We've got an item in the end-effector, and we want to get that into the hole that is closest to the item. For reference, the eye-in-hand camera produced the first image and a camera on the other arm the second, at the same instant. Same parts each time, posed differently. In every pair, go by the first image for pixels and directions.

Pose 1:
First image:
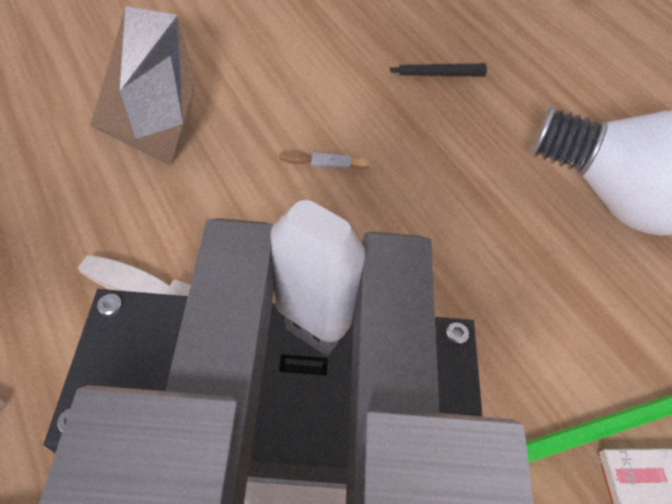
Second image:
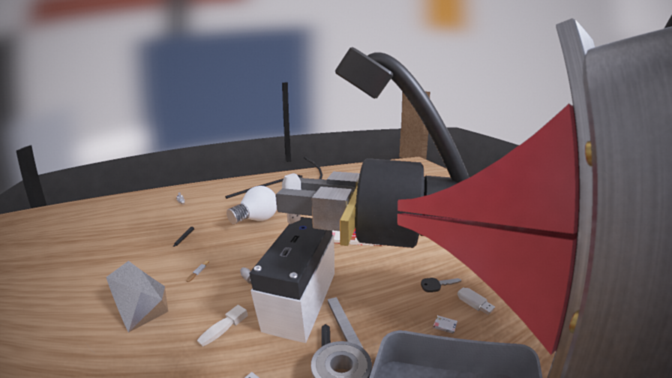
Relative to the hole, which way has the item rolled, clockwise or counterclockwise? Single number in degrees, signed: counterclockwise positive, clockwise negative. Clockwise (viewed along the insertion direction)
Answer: -30.3
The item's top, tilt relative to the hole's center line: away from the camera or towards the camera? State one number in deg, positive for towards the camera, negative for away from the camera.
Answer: 0.0
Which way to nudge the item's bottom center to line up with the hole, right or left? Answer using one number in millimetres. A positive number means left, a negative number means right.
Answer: 2
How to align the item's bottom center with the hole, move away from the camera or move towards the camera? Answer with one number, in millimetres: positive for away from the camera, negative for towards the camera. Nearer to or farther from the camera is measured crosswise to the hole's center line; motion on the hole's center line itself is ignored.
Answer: 0
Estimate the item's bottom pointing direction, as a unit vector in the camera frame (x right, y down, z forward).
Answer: [-0.06, 0.55, 0.83]

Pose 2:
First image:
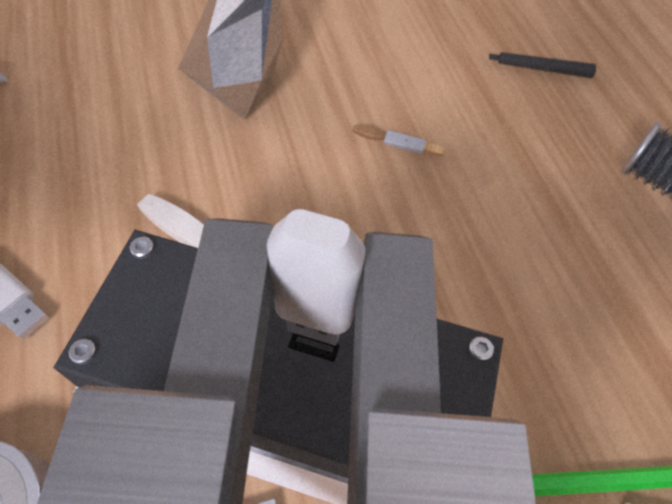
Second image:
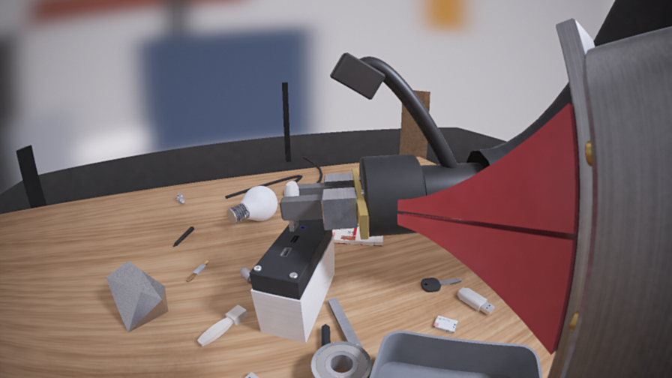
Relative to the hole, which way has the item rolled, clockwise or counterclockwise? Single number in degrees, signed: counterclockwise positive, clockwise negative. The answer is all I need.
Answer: 0.0
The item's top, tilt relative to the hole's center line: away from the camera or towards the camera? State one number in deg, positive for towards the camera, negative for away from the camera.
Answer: 0.0
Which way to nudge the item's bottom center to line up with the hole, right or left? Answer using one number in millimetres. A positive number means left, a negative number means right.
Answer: 0
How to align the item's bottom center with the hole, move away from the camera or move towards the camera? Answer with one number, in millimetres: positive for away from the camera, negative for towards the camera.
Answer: 0
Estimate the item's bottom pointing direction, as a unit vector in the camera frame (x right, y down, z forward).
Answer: [-0.04, 0.50, 0.86]

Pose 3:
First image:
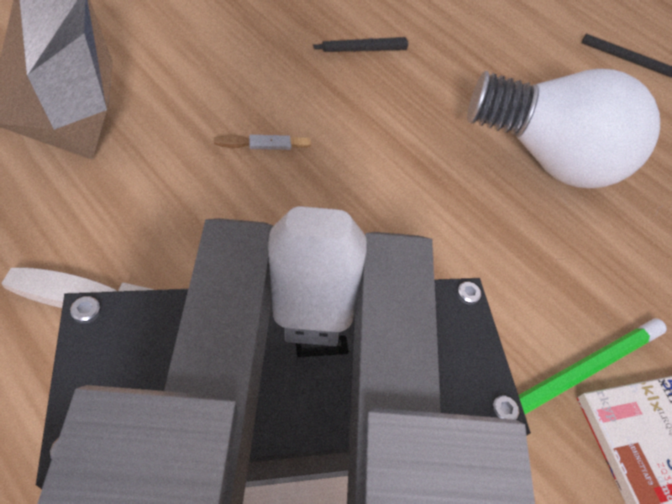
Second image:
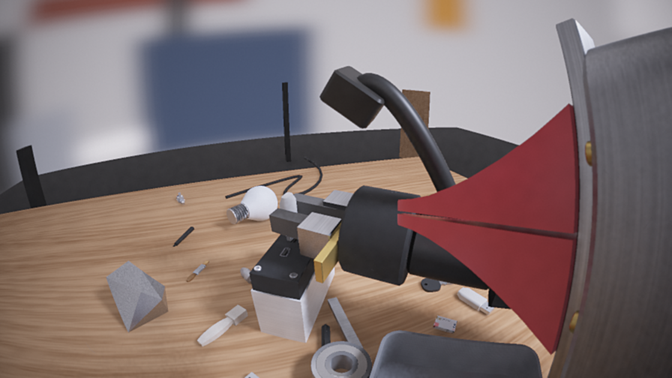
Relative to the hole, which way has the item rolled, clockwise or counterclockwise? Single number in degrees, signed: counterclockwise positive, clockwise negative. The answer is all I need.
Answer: -11.3
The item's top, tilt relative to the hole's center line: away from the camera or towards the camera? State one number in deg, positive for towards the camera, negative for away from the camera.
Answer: 2.4
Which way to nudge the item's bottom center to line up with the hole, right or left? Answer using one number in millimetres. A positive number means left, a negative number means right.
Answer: -3
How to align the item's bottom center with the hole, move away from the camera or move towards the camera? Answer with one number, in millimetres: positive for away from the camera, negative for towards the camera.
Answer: 0
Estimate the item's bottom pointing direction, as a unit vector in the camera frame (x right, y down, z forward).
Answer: [-0.06, 0.55, 0.83]
